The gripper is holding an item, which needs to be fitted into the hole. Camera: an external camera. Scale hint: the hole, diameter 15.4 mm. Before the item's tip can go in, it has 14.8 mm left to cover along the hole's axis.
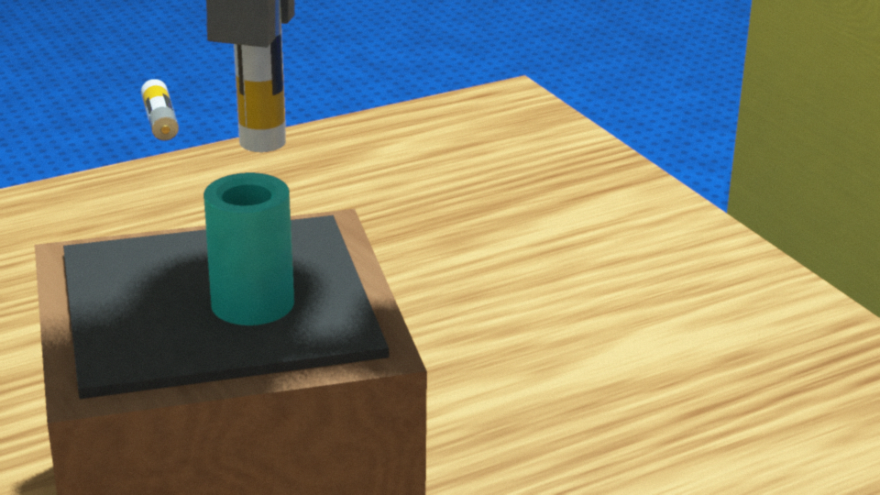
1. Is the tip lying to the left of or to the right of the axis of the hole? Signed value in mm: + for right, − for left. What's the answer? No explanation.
6

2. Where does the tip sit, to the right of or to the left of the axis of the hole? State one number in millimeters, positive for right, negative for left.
6

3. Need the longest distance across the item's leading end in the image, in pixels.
47 px

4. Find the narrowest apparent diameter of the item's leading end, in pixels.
20 px

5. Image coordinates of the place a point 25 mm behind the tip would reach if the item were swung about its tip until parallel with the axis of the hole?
(259,67)

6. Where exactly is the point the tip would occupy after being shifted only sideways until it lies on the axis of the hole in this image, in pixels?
(244,148)

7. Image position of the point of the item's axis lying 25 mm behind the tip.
(259,67)

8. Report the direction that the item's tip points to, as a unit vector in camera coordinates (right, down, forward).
[-0.01, 0.87, 0.50]

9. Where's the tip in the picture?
(262,142)

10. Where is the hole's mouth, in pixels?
(246,191)

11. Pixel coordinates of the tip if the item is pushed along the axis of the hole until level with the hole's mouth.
(264,185)

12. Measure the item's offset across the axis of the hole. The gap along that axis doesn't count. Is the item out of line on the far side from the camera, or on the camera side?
On the far side from the camera, 3 mm.

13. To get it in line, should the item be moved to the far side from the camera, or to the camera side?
To the camera side, 3 mm.
